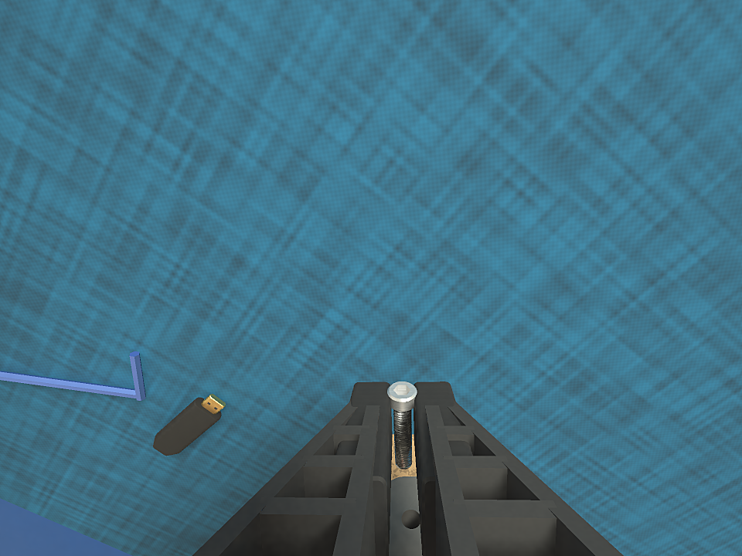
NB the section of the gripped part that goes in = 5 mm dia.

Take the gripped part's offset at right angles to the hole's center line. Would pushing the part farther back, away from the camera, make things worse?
Yes
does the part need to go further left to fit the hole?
no
